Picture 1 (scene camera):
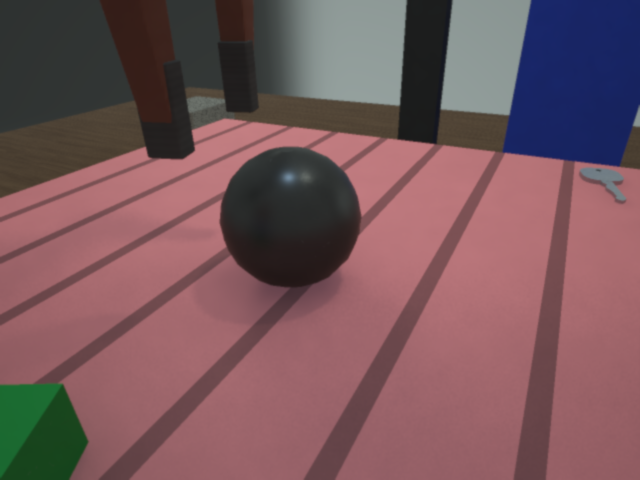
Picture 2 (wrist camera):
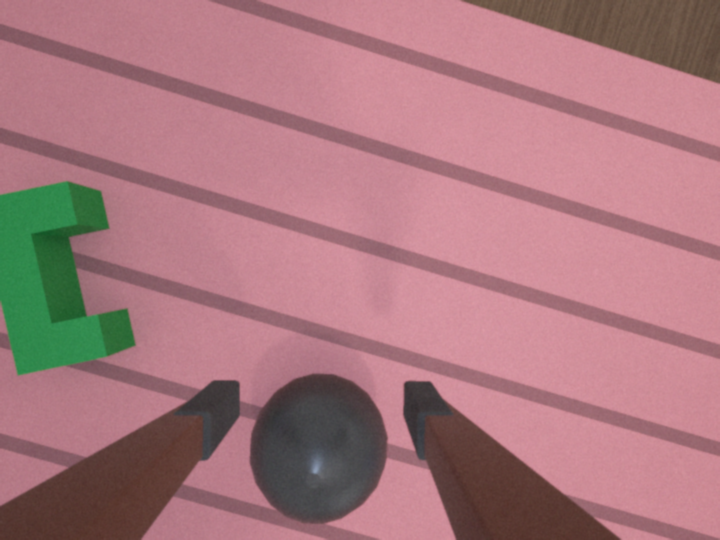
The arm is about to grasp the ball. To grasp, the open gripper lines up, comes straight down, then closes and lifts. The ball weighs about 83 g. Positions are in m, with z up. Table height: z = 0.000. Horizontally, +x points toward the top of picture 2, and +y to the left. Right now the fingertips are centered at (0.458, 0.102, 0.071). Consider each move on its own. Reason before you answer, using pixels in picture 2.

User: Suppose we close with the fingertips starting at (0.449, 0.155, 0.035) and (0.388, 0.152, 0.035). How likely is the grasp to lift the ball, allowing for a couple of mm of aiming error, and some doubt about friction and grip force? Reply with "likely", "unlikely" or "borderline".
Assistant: Open fingertips: (211, 394) and (220, 524)
Their height above the table: 0.035 m
Way in: clear.
Between the pads: nothing. They close 0.010 m to the side of it.
Answer: unlikely

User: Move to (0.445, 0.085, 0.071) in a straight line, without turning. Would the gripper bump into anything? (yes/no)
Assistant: Path of the gripper's tip: (322, 399) to (366, 434)
Height above the table: 0.071 m to 0.071 m
Nothing is in the way.
Answer: no
